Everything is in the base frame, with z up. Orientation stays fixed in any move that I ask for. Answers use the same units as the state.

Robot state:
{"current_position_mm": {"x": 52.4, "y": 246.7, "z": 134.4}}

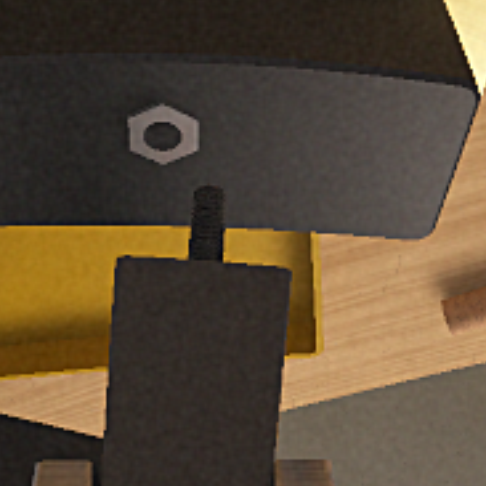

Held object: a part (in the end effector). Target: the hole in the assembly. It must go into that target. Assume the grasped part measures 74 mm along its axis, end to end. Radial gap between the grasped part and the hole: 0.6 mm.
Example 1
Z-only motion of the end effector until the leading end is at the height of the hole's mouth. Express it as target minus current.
{"x": 0.0, "y": 0.0, "z": -16.4}
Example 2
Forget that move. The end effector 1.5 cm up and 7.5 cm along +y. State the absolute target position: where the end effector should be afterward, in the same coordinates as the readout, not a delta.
{"x": 52.4, "y": 321.7, "z": 149.4}
